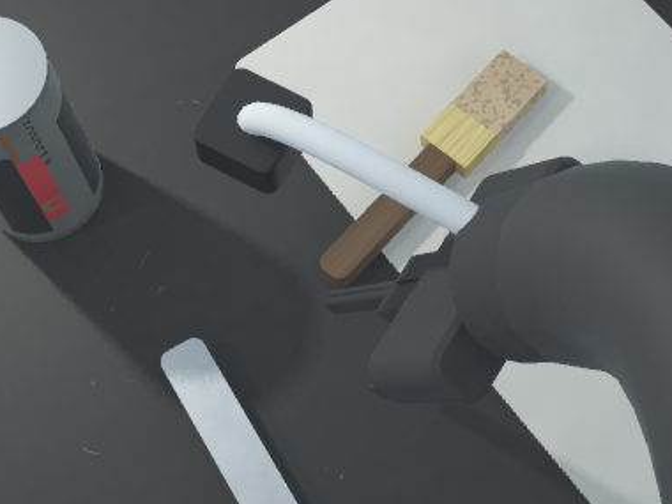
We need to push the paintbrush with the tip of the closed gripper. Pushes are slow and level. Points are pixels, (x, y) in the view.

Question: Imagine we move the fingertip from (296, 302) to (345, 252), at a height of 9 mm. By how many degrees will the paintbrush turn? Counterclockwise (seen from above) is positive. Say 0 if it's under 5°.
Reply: 0
